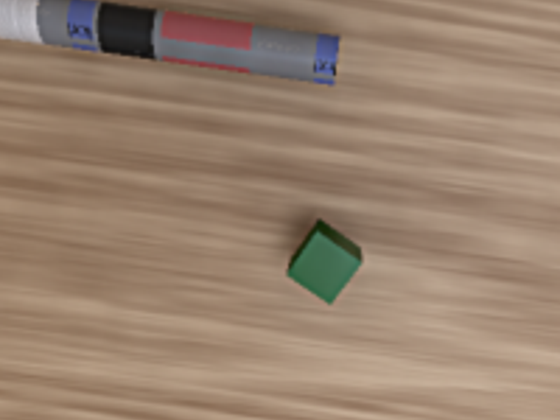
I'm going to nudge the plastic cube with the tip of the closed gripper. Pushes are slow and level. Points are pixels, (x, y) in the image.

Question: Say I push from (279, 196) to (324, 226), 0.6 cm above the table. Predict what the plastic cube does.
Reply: It slides, and turns clockwise by about 50° (seen from above).
